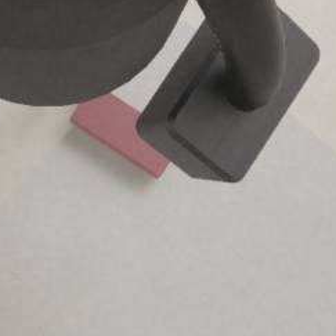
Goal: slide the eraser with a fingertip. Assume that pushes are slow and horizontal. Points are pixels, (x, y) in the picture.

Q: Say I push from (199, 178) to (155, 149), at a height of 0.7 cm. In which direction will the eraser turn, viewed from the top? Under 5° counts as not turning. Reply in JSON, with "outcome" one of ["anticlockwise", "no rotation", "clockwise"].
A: {"outcome": "no rotation"}
